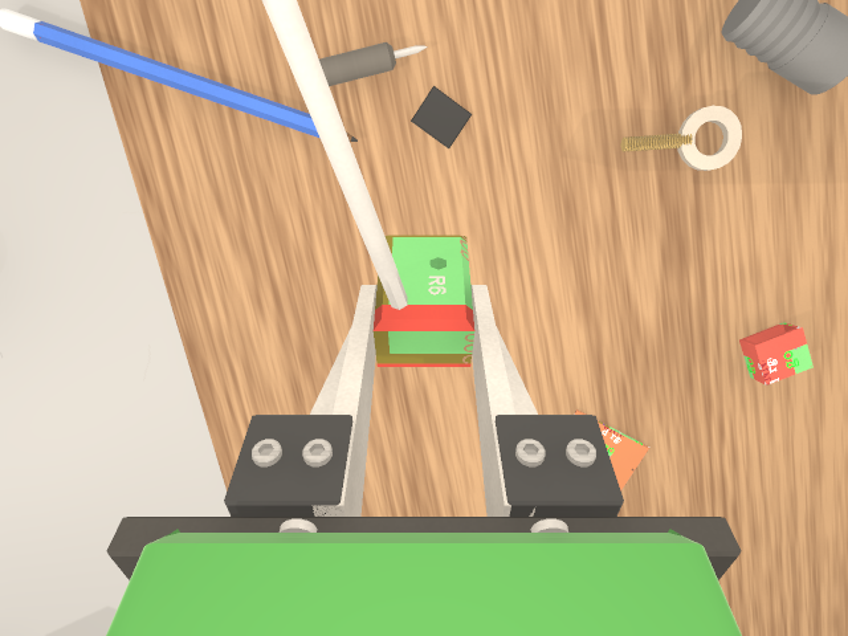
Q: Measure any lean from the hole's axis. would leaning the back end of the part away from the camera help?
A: yes
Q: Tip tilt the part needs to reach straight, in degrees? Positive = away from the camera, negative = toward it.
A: -4°
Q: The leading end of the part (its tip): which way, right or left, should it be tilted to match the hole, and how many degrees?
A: Left, 12°
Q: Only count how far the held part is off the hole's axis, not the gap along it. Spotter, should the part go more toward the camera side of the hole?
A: No
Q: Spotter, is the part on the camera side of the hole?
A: Yes
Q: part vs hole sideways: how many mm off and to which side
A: 9.3 mm, left
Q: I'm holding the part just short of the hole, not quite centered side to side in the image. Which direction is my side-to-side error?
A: Leftward.
